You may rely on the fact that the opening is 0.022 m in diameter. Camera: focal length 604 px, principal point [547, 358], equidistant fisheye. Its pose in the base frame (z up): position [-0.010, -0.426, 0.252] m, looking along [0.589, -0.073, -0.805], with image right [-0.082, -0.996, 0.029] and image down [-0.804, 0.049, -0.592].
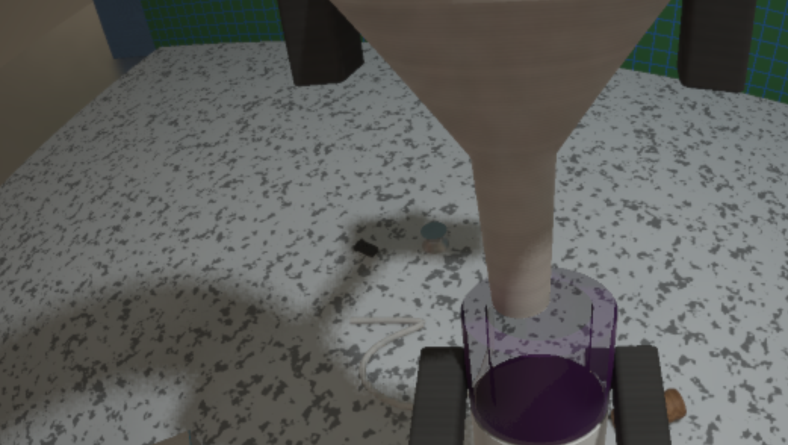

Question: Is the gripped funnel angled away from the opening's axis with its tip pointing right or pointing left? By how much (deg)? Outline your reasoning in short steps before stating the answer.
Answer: Tip at [520, 299]
50 mm back along its center line: [509, 59]
If it were straight, that would be at [516, 51]
The difference has a component of 6.2 px left
At about 6.22 px/mm, that's 6.2 / 6.22 = 1.0 mm
Its rear end leans asin(1.0 / 50) = 1° that way, so its tip points right
So: right, 1 degree
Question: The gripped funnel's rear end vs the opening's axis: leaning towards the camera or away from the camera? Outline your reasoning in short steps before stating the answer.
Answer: Tip at [520, 299]
50 mm back along its center line: [509, 59]
If it were straight, that would be at [516, 51]
The difference has a component of 6.0 px towards the camera
At about 1.16 px/mm, that's 6.0 / 1.16 = 5.2 mm
Its rear end leans asin(5.2 / 50) = 6° that way, so its tip points away from the camera
So: towards
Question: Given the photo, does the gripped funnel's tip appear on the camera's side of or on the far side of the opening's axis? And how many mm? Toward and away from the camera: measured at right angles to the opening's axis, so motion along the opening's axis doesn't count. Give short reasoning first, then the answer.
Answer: Tip at [520, 299], opening at [539, 306]
Gap along the axis ≈ 0.8 mm
Pushed straight in, it lands at [520, 302]
Its miss has a component of 5.0 px away from the camera
Scale that way ≈ 2.8 px/mm
Offset = 5.0 / 2.8 = 1.8 mm
So: far side, 1.8 mm
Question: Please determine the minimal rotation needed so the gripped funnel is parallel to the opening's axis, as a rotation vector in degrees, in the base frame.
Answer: [1, 6, 0]
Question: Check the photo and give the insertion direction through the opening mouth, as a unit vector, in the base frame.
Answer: [-0.24, 0.00, -0.97]
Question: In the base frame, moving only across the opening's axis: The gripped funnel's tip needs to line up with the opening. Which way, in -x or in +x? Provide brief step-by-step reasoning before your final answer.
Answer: Move right ≈ 3.7 mm, along [-0.05, -1.00, 0.02]
Move away from the camera ≈ -1.8 mm, along [0.97, -0.06, -0.24]
x: 3.7 × -0.05 + -1.8 × 0.97 = -1.9 mm
So: -x
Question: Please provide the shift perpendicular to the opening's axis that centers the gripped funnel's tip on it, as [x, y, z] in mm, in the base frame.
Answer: [-1.9, -3.6, 0.5]
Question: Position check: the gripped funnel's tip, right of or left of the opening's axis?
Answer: left
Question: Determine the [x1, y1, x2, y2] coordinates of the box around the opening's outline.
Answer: [485, 278, 593, 340]
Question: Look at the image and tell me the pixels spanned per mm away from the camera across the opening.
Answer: 2.8
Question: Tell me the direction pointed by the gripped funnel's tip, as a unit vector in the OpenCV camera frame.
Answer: [0.01, 0.70, 0.72]
